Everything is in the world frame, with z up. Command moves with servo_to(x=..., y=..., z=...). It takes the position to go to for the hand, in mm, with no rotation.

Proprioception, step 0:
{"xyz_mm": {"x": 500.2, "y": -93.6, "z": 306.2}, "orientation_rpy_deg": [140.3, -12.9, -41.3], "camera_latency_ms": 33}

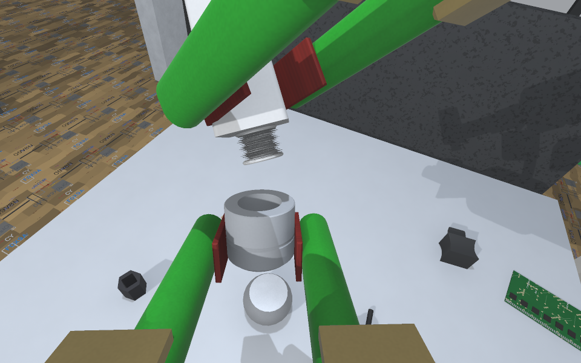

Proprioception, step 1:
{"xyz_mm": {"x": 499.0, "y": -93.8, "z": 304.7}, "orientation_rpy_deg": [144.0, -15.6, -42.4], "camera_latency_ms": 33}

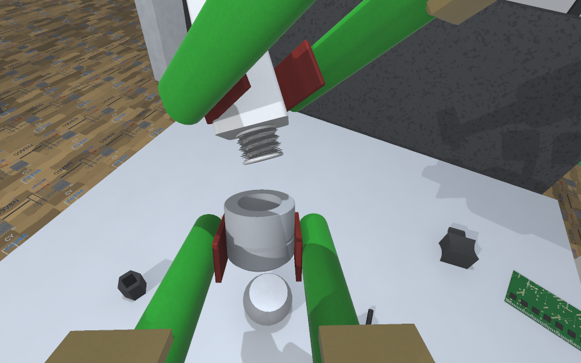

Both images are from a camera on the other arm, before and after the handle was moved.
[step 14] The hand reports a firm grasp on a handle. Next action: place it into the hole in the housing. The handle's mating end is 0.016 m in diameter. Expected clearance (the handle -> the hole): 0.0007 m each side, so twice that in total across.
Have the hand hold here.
servo_to(x=499.0, y=-93.8, z=304.7)
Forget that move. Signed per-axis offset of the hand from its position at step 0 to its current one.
{"x": -1.2, "y": -0.2, "z": -1.5}
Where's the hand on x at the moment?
499.0 mm
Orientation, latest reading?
[144.0, -15.6, -42.4]
